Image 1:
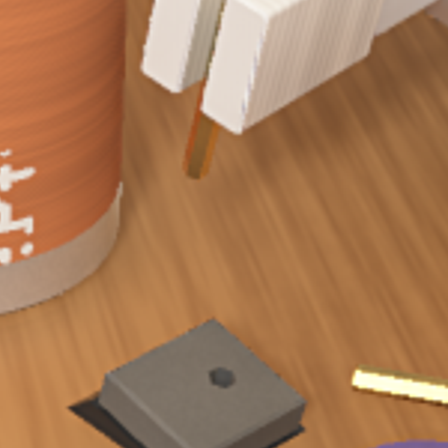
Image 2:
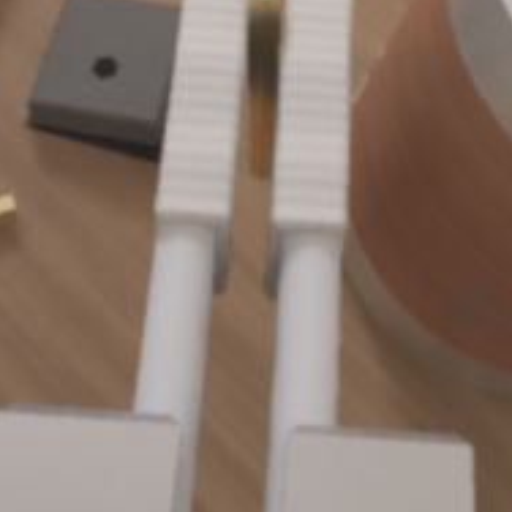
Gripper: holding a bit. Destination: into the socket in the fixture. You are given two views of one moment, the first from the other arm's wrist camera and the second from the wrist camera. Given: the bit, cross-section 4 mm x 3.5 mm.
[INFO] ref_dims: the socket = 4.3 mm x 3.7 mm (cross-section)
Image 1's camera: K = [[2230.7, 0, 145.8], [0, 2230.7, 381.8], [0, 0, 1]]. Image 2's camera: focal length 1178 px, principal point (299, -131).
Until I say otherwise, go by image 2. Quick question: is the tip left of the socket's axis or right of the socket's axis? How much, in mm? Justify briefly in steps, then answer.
Tip at (262, 168), socket at (105, 67)
Gap along the axis ≈ 10.5 mm
Pushed straight in, it lands at (261, 203)
Its miss has a component of 146.8 px right
Scale that way ≈ 7.01 px/mm
Offset = 146.8 / 7.01 = 20.9 mm
So: 20.9 mm right
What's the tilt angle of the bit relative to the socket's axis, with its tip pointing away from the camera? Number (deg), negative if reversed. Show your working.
Tip at (262, 168)
30 mm back along its center line: (264, 39)
If it were straight, that would be at (269, 44)
The difference has a component of 5.6 px farther from the camera
At about 7.61 px/mm, that's 5.6 / 7.61 = 0.7 mm
Its rear end leans asin(0.7 / 30) = 1° that way, so its tip points closer to the camera
So: -1
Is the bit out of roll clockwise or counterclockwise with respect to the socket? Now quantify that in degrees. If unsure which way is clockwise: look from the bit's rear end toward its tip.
Hard to tell from this view: probably between 6° clockwise and 22° counterclockwise. A closer look or another angle would help.
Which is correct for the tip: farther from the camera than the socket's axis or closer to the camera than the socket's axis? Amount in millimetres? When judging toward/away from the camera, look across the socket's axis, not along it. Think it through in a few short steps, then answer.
Image 2: tip at (262, 168), socket at (105, 67)
Image 1: tip at (194, 172), socket at (222, 377)
Let g be the gap along the axis, d the offset away from image 2's camera, and s the offset to the right in image 2
s ≈ 20.9 mm
In image 2 it looks -16.4 mm out along the axis: 0.53 g + 0.84 d - 0.09 s = -16.4
In image 1 it looks 27.9 mm out along the axis: 0.72 g - 0.66 d + 0.23 s = 27.9
Solving: g = 10.3 mm, d = -23.8 mm
So: 23.8 mm closer
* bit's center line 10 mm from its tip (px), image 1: (207, 120)
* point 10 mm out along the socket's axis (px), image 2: (100, 30)
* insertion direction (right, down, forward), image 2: [-0.05, 0.65, 0.75]
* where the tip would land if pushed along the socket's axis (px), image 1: (181, 225)
